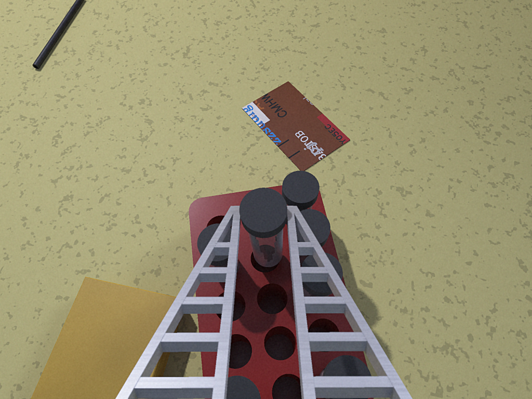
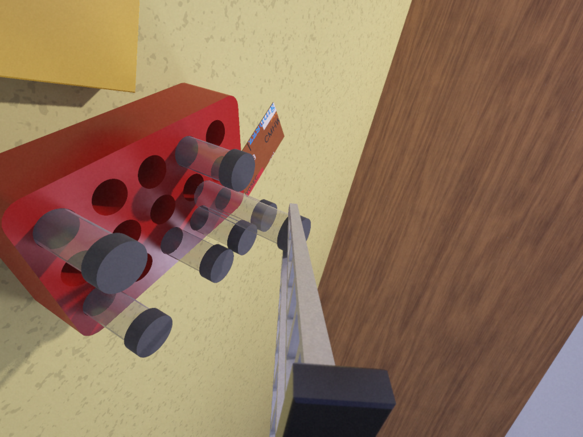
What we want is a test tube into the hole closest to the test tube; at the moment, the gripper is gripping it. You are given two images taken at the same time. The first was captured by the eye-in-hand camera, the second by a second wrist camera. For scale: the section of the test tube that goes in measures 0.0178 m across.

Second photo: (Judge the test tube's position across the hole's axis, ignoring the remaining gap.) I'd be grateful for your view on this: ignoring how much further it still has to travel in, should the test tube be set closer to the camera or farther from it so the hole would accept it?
closer
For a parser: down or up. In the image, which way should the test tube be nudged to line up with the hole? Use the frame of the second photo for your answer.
up
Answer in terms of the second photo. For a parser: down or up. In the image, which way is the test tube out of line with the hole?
down
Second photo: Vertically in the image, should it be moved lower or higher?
Higher
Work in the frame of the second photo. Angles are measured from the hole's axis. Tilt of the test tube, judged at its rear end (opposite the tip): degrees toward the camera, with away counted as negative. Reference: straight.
4.1°
